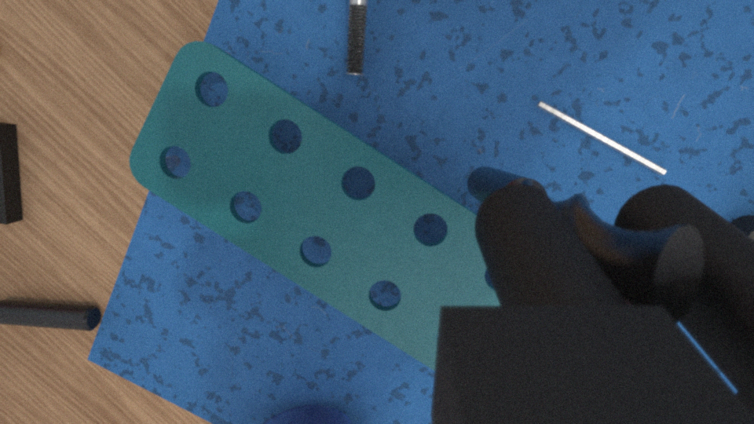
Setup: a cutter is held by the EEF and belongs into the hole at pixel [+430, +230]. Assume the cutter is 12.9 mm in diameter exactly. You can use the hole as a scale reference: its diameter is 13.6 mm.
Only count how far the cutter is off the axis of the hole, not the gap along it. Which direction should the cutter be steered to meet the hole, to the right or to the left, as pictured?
It should be steered to the left.
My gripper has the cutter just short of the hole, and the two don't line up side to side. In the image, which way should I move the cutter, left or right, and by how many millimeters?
Left, 19.4 mm
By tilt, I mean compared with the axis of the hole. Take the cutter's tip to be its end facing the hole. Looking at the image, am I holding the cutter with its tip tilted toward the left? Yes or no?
Yes
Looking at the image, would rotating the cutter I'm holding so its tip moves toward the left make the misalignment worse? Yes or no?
Yes
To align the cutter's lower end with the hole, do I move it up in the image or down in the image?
down
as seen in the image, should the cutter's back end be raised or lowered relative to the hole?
it should be lowered.
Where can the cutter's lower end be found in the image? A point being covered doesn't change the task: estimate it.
(483, 183)
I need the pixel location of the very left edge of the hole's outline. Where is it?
(413, 229)
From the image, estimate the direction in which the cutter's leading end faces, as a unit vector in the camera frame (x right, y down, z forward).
[0.03, -0.16, 0.99]
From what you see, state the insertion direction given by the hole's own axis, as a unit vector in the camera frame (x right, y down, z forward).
[0.11, -0.22, 0.97]
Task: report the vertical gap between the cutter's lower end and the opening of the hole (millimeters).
3.9 mm
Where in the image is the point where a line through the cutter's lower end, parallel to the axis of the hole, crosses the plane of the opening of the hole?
(482, 181)
